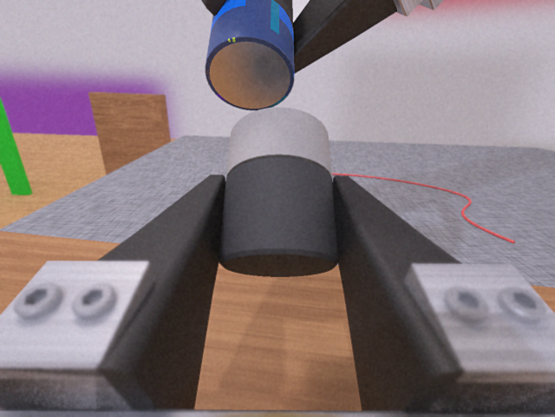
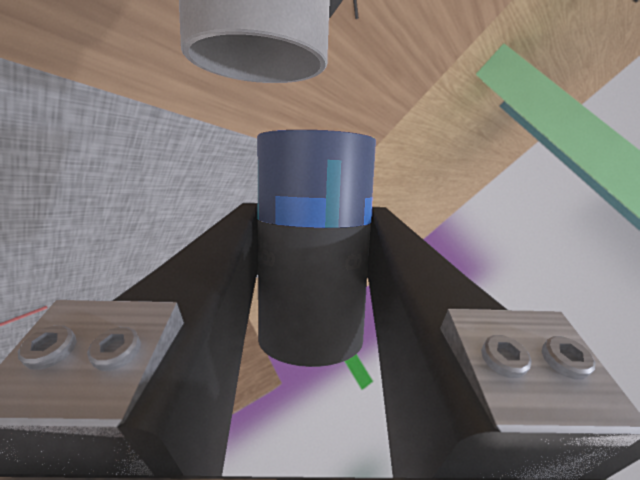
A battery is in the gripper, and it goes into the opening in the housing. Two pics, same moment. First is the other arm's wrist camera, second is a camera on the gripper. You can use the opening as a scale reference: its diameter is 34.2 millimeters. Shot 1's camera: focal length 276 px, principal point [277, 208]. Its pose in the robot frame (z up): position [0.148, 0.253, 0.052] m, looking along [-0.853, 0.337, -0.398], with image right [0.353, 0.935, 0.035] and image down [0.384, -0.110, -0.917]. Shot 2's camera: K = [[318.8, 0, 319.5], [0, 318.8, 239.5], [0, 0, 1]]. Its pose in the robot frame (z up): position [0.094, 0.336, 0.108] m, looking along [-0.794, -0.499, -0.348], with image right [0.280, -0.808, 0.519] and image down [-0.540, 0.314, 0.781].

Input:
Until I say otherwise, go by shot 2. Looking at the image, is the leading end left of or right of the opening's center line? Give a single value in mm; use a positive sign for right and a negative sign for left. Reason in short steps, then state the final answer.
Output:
Leading end at [316, 137], opening at [257, 62]
Gap along the axis ≈ 18.7 mm
Pushed straight in, it lands at [319, 65]
Its miss has a component of 62.0 px right
Scale that way ≈ 3.73 px/mm
Offset = 62.0 / 3.73 = 16.6 mm
=> 16.6

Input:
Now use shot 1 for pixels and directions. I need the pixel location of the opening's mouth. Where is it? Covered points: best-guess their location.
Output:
[279, 142]

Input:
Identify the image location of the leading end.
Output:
[250, 79]

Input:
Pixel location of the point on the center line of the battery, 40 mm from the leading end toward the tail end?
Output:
[254, 11]

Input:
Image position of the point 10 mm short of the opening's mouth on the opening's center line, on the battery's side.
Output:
[279, 121]

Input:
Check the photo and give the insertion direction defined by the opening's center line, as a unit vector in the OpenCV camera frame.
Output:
[-0.01, 0.92, -0.40]

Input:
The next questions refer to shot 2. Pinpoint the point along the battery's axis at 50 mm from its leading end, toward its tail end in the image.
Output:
[311, 305]

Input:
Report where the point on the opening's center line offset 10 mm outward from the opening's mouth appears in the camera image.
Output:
[257, 102]

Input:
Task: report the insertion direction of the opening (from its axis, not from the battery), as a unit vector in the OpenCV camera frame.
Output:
[0.03, -0.98, -0.19]

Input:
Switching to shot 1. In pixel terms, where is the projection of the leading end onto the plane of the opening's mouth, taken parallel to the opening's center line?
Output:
[247, 119]
